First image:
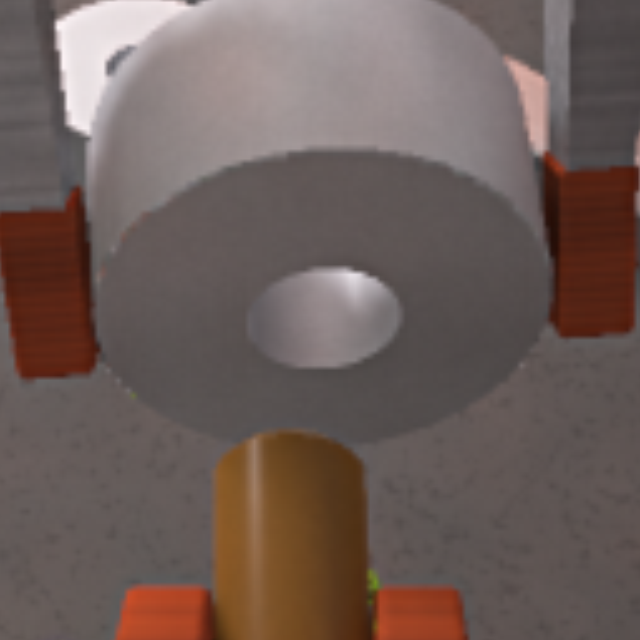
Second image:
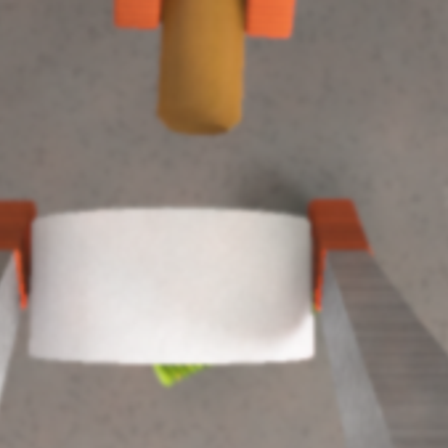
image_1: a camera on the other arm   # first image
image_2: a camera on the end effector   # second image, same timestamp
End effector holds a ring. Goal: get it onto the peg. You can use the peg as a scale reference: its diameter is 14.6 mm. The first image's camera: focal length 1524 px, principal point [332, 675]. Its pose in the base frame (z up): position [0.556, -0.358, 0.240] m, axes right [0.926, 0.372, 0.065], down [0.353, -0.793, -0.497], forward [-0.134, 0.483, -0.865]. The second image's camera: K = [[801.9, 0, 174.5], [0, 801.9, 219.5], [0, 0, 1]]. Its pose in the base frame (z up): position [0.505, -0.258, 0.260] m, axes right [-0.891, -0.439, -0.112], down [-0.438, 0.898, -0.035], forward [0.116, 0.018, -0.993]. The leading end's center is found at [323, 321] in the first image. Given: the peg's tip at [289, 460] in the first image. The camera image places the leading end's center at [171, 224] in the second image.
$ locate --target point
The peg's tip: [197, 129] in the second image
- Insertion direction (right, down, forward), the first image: [0.03, 0.90, -0.43]
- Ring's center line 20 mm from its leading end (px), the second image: [171, 342]
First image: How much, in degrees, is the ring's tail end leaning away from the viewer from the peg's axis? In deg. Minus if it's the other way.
0
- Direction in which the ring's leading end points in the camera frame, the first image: [0.08, 0.90, -0.43]
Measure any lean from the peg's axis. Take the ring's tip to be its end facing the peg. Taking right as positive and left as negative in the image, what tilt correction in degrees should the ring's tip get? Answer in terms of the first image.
-3°
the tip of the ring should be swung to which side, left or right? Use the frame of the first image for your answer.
left
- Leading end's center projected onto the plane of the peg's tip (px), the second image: [176, 128]
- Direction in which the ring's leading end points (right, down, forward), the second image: [0.00, -0.99, 0.11]
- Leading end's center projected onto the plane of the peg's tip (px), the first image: [328, 459]
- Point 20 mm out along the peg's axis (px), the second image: [192, 244]
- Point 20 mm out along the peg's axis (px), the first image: [286, 295]
